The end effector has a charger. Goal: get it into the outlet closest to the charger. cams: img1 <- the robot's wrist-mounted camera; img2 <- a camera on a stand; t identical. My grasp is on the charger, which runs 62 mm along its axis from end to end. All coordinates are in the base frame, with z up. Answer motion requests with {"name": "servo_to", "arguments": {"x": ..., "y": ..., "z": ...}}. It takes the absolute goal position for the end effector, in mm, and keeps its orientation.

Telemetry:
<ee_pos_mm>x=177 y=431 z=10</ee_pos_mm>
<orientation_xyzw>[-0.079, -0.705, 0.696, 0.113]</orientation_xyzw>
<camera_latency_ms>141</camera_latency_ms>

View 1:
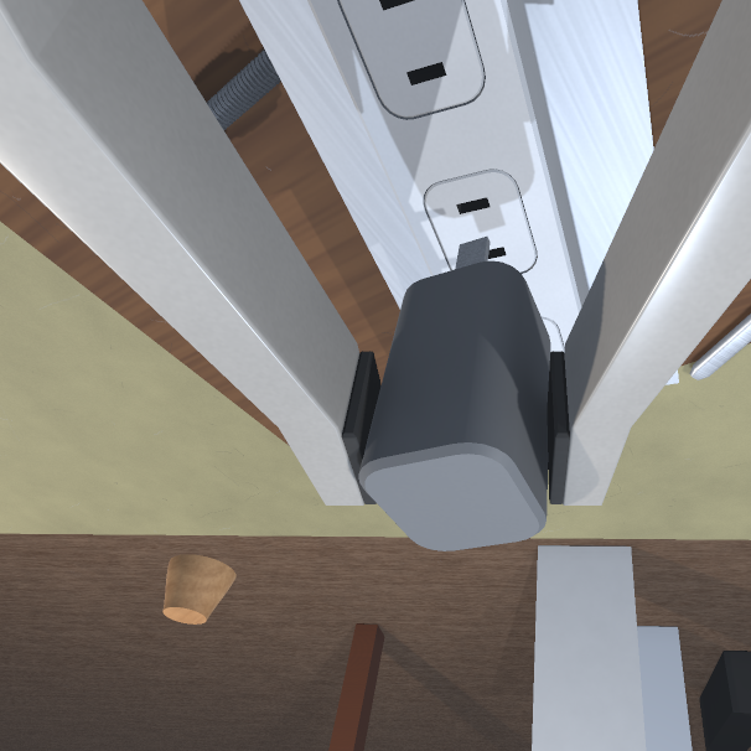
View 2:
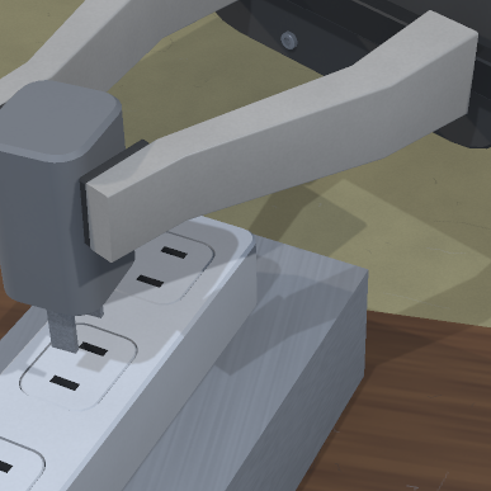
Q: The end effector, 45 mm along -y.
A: {"name": "servo_to", "arguments": {"x": 177, "y": 386, "z": 10}}
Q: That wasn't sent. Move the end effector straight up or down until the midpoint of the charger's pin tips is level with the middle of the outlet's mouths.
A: {"name": "servo_to", "arguments": {"x": 177, "y": 431, "z": -3}}
